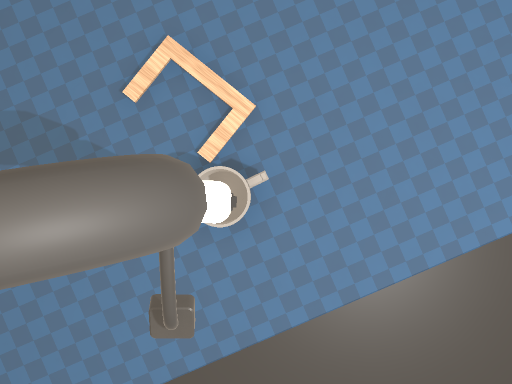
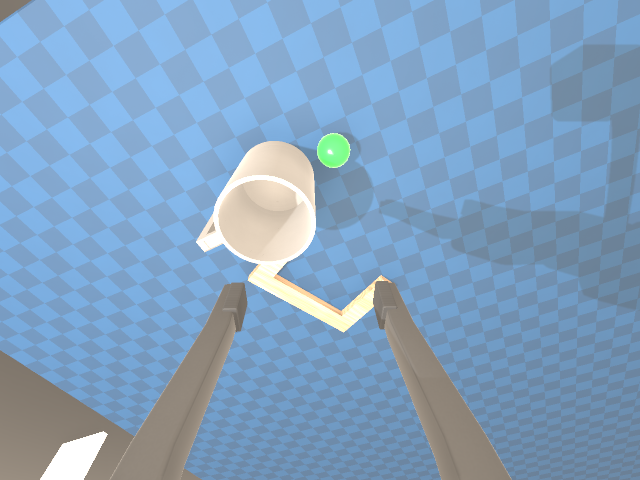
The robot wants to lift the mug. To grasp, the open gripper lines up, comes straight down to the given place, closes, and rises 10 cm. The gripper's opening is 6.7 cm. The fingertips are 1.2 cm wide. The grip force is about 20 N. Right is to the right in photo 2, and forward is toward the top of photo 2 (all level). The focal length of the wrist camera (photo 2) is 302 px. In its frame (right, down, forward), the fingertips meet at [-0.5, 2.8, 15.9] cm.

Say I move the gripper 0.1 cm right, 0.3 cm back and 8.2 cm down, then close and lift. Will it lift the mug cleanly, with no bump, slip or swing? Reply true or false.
false

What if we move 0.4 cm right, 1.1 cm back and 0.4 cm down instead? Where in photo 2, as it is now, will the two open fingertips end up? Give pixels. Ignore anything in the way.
[258, 302] and [378, 301]

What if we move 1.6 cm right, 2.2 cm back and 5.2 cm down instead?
[285, 266] and [379, 266]
